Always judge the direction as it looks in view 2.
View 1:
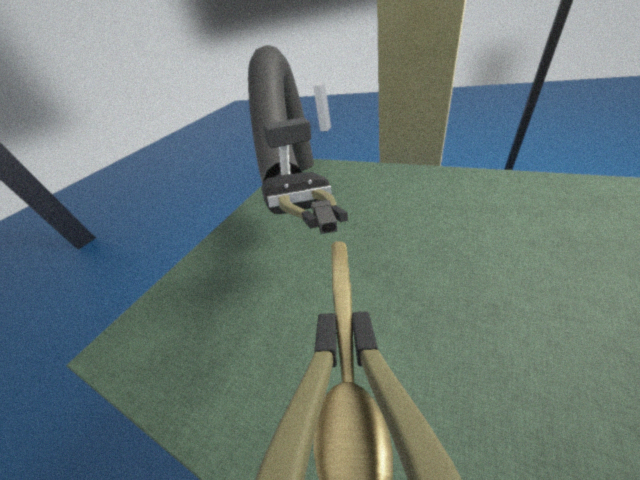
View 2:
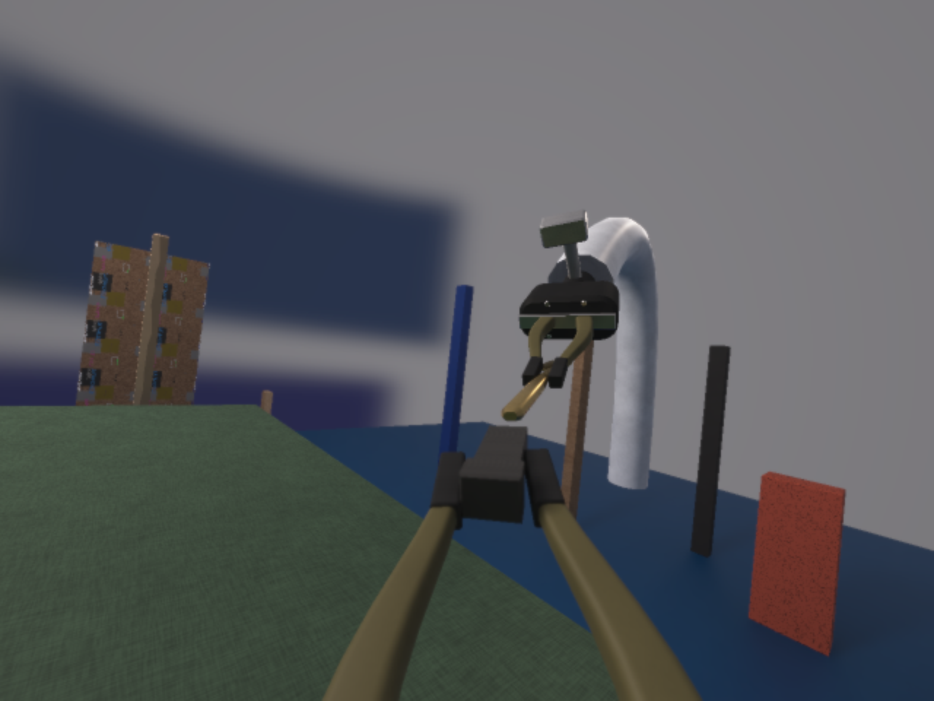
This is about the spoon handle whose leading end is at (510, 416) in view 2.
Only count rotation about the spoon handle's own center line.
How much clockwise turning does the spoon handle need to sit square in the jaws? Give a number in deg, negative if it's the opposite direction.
9
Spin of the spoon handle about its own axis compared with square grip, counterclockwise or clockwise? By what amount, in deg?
counterclockwise, 9°
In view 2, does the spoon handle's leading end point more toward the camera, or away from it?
toward
